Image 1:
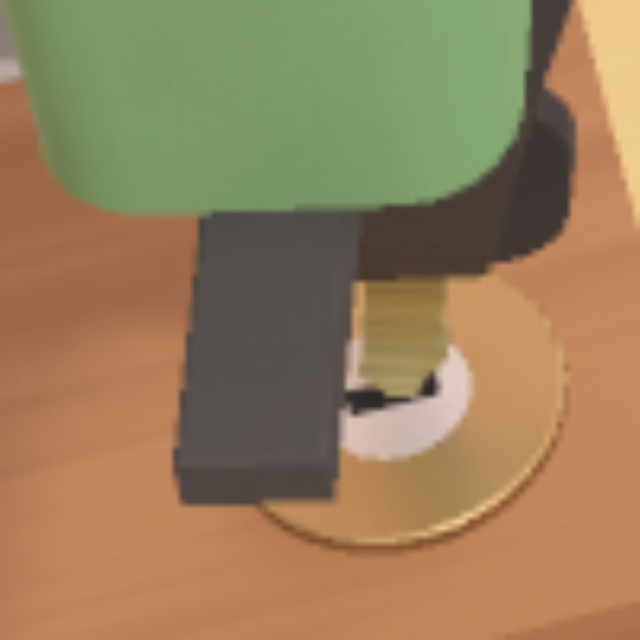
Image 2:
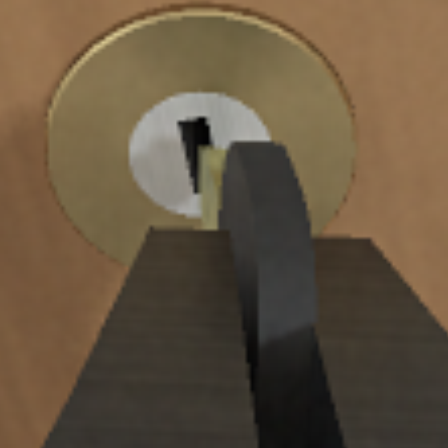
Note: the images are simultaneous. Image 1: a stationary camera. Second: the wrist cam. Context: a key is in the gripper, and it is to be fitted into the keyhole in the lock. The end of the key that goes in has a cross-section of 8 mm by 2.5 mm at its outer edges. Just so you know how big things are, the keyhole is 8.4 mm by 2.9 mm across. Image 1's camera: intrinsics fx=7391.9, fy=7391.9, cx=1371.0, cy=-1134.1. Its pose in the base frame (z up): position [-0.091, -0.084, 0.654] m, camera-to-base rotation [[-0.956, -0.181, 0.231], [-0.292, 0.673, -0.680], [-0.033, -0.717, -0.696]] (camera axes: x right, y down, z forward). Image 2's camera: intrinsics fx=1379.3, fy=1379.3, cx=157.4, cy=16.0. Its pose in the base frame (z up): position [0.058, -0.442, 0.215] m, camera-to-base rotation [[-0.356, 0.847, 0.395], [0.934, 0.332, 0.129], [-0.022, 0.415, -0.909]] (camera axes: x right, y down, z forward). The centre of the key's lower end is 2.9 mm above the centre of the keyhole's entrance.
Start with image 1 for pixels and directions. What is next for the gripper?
Tilt the key's back end 9° left and 6° away from the camera, pivoting on its tip. Turn it 15° counterclockwise, as seen from its back end. Shift the key 1.1 mm left and 1.4 mm away from the camera. Then push it straight in.
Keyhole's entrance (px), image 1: (392, 393)
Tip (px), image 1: (403, 384)
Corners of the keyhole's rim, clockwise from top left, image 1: (344, 391), (435, 368), (441, 394), (349, 417)
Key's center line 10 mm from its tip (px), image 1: (408, 325)
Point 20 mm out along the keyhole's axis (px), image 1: (364, 262)
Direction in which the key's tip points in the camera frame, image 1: [-0.14, 0.67, 0.73]
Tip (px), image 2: (213, 158)
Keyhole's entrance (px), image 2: (200, 155)
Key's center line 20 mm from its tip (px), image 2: (234, 246)
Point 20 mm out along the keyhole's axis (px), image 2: (202, 275)
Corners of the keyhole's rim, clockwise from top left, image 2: (177, 121), (206, 115), (223, 188), (194, 193)
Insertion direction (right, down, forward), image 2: [0.02, -0.42, 0.91]
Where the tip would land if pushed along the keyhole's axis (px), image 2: (212, 143)
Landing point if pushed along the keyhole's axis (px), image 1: (407, 403)
